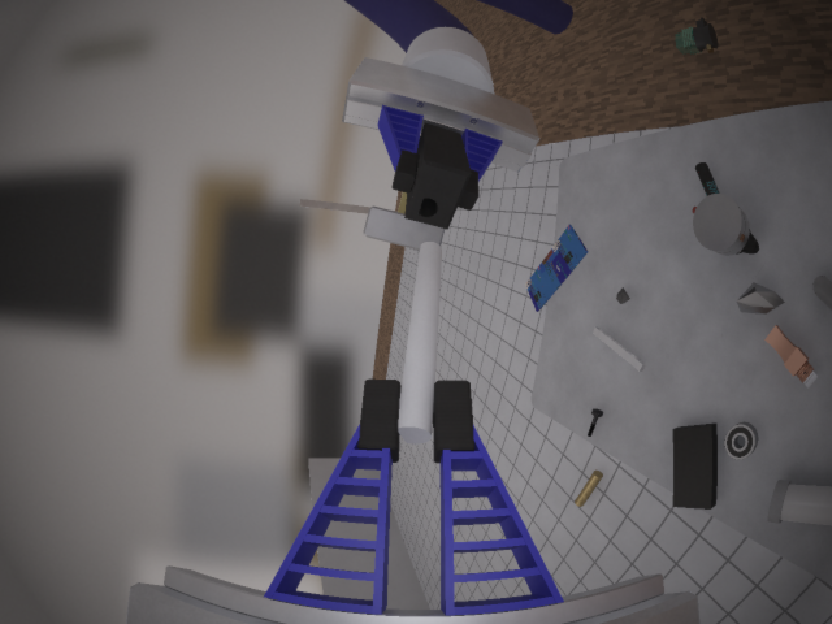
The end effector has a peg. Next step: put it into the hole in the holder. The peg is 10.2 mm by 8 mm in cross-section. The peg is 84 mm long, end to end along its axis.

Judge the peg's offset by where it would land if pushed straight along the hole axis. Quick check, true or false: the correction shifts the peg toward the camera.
True

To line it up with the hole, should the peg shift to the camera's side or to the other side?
the camera's side

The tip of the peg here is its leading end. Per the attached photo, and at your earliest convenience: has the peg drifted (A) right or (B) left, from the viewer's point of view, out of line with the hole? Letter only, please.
A

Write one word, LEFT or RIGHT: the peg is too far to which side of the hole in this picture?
RIGHT

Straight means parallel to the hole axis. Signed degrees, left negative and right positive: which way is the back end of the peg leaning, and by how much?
-3°

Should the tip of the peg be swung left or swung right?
It should be swung left.

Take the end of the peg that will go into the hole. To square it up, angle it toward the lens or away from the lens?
Toward the lens

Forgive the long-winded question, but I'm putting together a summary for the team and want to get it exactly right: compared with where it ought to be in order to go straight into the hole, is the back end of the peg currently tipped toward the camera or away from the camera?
Toward

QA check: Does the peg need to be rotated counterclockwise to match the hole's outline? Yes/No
No

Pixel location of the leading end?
[430, 251]

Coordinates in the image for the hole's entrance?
[427, 208]

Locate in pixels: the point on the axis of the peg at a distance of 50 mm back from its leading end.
[421, 339]

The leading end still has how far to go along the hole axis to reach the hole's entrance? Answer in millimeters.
27.8 mm

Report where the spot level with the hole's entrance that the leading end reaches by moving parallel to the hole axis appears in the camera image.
[429, 217]

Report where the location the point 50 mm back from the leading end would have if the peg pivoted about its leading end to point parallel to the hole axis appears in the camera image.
[430, 344]
